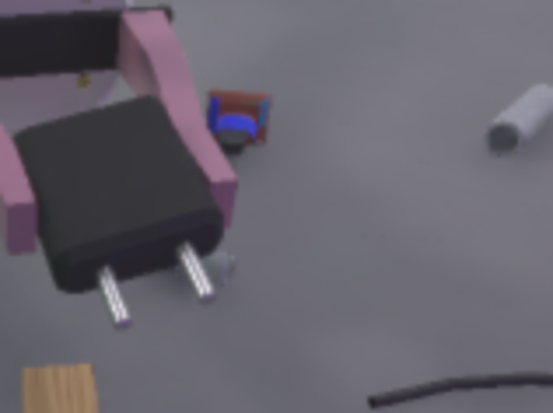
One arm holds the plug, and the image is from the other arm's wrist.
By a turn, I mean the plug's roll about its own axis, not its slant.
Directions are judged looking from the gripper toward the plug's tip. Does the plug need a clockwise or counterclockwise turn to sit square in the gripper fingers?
counterclockwise
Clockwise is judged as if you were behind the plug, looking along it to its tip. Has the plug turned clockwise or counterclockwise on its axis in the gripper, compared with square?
clockwise
